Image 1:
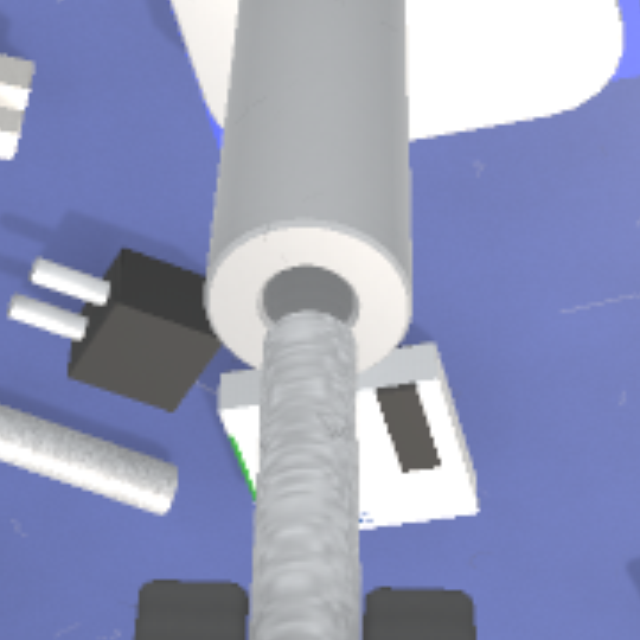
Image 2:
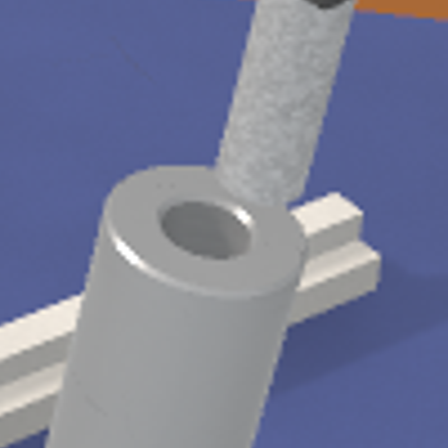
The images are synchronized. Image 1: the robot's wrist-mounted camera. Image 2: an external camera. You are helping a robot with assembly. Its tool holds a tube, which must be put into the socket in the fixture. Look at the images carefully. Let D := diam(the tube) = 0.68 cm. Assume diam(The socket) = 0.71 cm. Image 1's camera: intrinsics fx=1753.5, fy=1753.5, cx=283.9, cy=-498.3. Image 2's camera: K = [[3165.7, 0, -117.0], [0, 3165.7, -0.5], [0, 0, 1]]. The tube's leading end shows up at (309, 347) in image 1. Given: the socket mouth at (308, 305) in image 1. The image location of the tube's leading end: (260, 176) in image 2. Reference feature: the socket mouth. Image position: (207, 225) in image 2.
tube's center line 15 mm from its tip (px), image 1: (306, 535)
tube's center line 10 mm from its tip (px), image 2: (288, 70)
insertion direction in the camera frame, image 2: [-0.15, 0.81, 0.56]
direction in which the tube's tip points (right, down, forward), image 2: [-0.14, 0.81, 0.57]
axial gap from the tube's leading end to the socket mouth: 0.007 m
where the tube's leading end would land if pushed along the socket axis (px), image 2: (239, 249)
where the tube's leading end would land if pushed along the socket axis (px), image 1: (313, 271)
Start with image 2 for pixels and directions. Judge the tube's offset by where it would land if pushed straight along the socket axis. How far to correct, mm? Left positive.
3 mm
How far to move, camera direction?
2 mm away from the camera.
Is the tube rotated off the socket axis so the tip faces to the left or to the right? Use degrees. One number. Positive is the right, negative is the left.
0.6
